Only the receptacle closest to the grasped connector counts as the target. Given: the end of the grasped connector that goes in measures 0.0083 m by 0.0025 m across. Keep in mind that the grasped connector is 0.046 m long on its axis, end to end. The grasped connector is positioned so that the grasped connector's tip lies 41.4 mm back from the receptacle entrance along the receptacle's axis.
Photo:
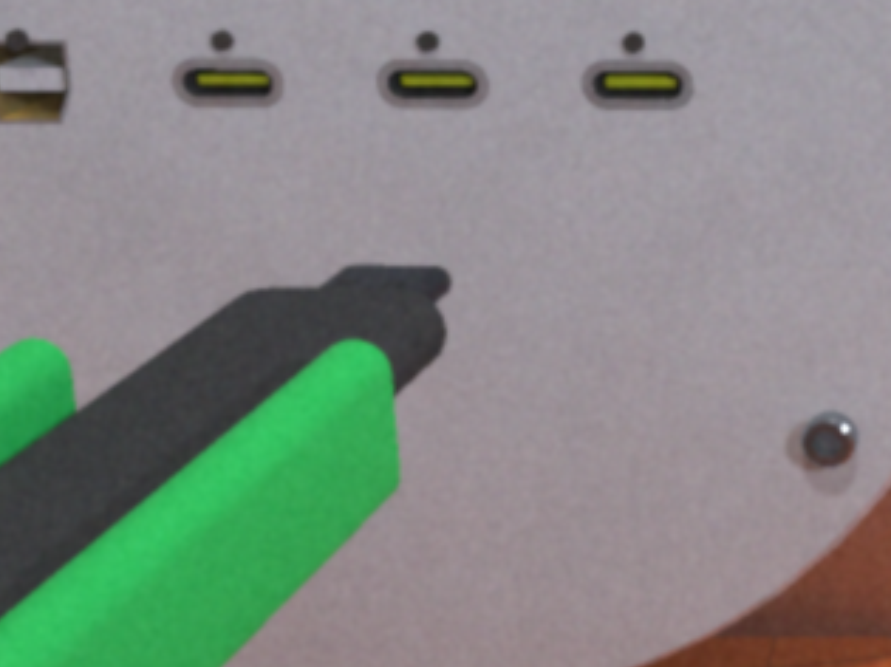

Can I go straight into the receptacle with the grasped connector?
Yes. It's lined up and straight, so slide it straight in.
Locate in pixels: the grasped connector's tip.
(396, 279)
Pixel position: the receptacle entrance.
(637, 84)
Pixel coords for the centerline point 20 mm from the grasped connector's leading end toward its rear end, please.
(219, 423)
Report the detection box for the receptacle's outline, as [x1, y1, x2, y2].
[592, 70, 683, 99]
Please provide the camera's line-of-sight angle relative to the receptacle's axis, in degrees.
30
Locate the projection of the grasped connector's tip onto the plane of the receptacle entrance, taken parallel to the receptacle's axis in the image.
(637, 84)
